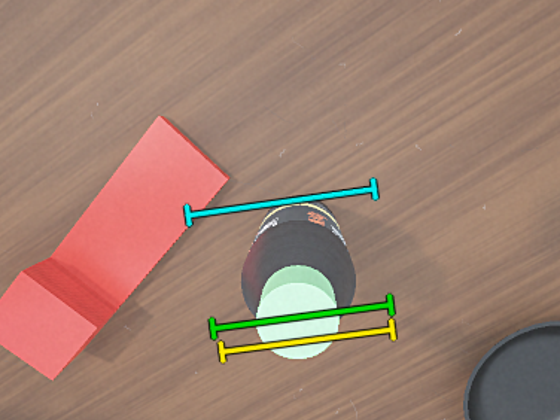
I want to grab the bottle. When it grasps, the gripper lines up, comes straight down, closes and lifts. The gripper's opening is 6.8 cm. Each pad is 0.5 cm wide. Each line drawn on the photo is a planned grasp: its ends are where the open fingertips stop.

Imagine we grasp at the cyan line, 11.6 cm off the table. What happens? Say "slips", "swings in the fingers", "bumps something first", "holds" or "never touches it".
never touches it
